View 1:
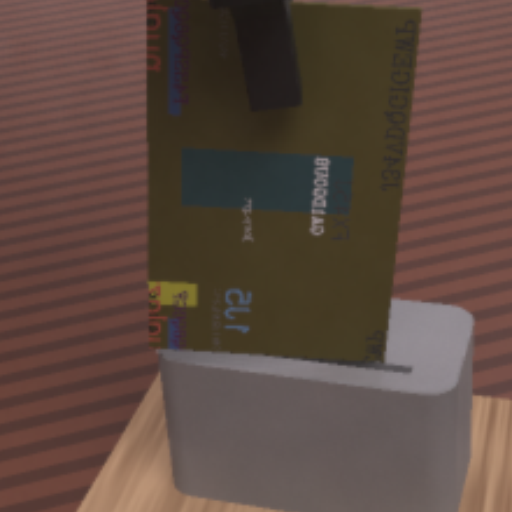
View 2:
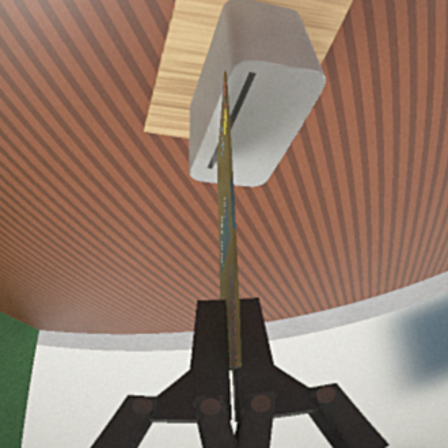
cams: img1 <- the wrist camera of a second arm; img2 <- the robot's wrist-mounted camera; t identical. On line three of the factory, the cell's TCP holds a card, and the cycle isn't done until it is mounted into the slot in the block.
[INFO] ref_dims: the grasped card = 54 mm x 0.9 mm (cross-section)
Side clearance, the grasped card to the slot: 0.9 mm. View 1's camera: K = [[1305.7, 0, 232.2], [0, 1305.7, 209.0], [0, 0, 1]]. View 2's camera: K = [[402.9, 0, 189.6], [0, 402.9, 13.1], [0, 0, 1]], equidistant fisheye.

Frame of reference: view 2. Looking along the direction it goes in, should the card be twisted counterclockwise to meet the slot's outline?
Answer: No.
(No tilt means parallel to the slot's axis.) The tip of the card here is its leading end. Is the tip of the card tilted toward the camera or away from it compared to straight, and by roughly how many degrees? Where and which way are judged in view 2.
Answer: Toward the camera, 6°
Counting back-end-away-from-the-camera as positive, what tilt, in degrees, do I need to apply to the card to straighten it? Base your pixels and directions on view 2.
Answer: -6 degrees
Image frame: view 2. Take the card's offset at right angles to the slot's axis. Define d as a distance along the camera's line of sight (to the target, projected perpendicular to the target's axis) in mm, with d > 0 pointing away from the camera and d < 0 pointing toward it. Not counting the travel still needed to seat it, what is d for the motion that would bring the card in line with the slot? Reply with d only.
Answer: 6.2
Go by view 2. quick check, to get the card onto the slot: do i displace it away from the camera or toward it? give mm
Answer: away from the camera, 6.2 mm
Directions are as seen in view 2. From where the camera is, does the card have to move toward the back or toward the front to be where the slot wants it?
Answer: back
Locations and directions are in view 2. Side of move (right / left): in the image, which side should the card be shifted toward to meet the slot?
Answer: Right
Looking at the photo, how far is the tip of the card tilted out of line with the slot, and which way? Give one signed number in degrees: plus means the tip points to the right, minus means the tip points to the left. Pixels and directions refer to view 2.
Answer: 2°
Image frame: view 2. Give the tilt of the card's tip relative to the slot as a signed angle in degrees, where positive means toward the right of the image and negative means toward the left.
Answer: +2°
